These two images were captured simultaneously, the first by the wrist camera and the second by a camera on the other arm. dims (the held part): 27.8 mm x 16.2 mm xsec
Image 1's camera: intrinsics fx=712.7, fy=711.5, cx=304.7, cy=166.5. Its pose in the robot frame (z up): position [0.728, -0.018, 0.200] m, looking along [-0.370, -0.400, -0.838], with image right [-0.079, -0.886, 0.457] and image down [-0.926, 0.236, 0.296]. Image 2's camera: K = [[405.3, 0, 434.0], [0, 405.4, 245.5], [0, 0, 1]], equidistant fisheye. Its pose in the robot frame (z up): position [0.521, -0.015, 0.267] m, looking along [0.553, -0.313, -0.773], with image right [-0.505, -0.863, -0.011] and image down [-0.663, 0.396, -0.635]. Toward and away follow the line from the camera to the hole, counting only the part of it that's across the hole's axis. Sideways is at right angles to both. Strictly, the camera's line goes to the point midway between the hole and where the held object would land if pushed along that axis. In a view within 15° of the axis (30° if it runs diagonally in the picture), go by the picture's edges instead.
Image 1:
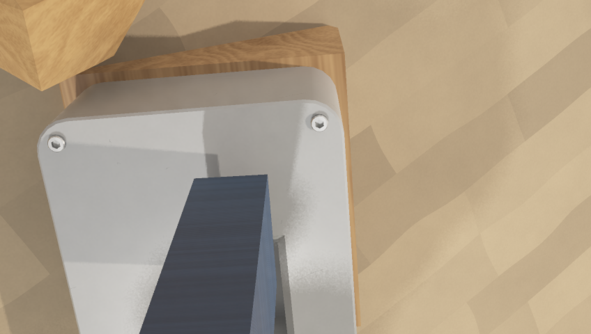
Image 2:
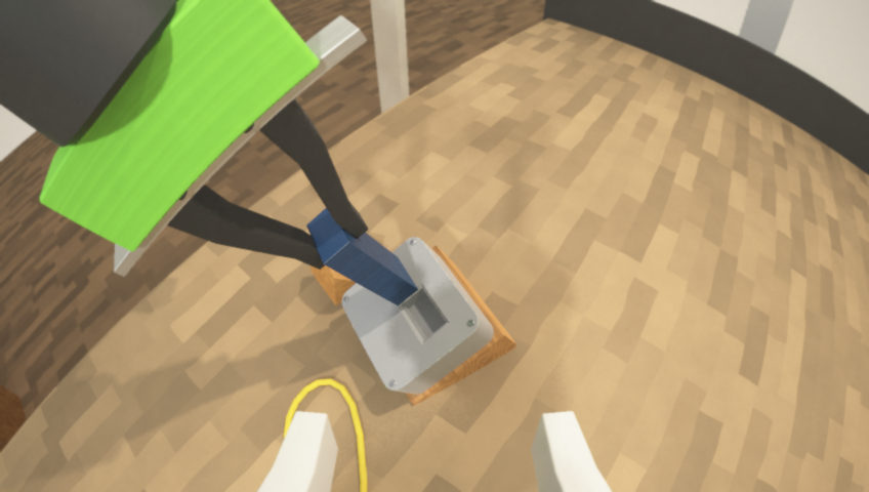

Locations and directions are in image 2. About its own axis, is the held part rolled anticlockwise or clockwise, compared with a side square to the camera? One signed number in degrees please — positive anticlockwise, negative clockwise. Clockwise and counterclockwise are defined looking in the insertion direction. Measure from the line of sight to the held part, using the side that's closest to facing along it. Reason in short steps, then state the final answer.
Across its leading end, its midline runs from (388, 289) to (408, 273)
Square to the camera, that would run from (390, 292) to (405, 270)
So it's rolled about 21° clockwise
Answer: -21

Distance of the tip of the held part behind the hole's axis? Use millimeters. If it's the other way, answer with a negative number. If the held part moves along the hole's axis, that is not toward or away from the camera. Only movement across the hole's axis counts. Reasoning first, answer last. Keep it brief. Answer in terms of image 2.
Image 2: leading end at (398, 281), hole at (421, 313)
Image 1: leading end at (236, 231), hole at (248, 296)
Let g be the gap along the axis, d the offset away from image 2's camera, and s the offset downward in image 2
s ≈ -8.9 mm
In image 2 it looks 22.5 mm out along the axis: 0.49 g + 0.87 d + 0.03 s = 22.5
In image 1 it looks -14.1 mm out along the axis: 0.53 g - 0.7 d + 0.47 s = -14.1
Solving: g = 9.1 mm, d = 21.0 mm
Answer: 21.0

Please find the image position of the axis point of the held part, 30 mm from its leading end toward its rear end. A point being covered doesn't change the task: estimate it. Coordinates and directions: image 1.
(223, 304)

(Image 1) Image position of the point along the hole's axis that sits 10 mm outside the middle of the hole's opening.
(245, 318)

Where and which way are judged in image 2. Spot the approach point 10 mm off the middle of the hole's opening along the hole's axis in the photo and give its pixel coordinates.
(414, 308)

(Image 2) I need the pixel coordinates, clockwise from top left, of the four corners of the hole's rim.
(400, 304), (420, 287), (445, 322), (422, 339)

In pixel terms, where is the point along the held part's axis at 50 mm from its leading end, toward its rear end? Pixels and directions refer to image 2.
(352, 250)

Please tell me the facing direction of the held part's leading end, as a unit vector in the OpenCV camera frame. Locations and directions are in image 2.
[0.40, 0.38, 0.83]

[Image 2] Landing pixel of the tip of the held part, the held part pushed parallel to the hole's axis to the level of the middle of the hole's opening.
(404, 285)

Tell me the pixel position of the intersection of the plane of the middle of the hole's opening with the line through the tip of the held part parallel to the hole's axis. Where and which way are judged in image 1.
(239, 214)
